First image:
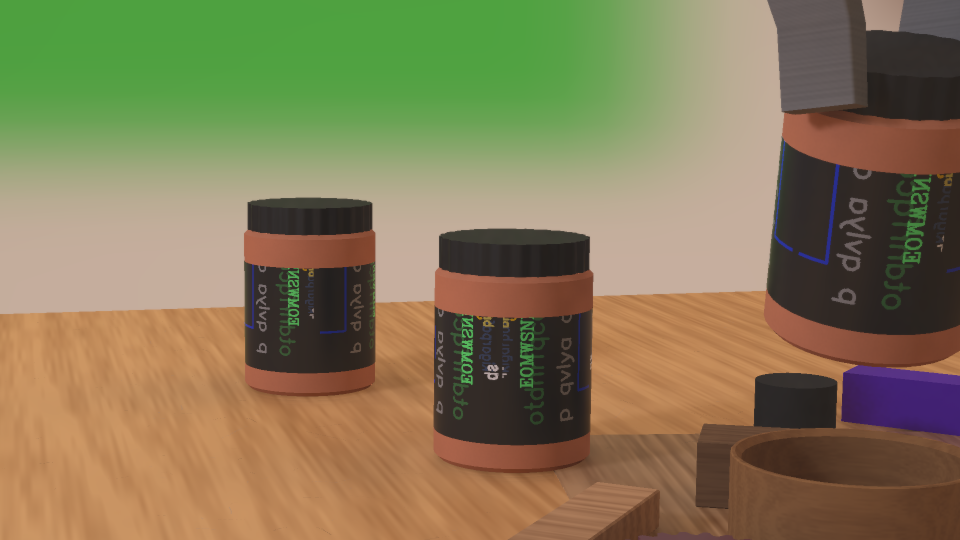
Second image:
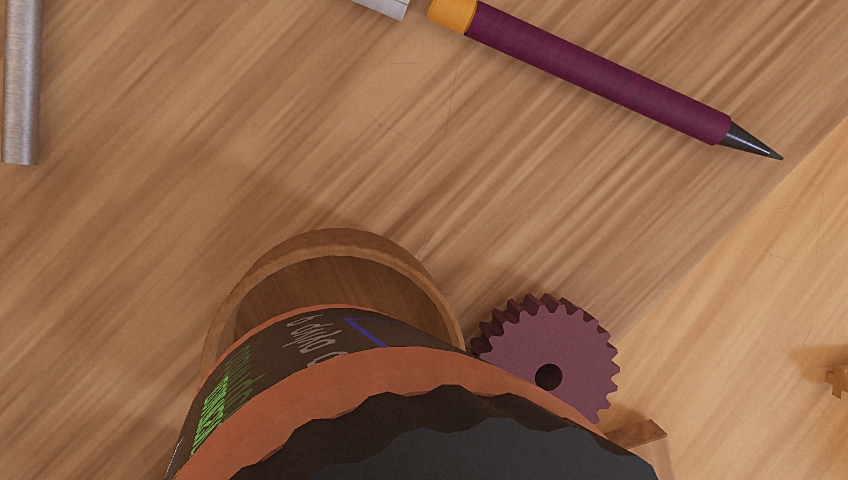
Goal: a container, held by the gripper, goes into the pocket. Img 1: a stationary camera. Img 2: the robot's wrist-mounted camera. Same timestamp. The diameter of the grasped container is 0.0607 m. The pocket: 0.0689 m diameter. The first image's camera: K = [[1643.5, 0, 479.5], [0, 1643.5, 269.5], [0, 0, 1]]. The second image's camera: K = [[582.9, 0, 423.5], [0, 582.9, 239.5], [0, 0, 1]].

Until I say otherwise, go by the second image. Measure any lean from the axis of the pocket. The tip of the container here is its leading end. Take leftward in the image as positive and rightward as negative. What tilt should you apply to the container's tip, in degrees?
-9°

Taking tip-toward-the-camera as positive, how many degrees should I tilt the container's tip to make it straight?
10 degrees

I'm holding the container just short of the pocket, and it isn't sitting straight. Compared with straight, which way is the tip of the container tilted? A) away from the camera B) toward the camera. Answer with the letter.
A

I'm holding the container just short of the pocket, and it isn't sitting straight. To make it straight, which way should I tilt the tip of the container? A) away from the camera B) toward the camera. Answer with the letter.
B

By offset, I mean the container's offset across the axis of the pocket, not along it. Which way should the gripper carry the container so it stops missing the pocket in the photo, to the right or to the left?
It should carry it to the right.
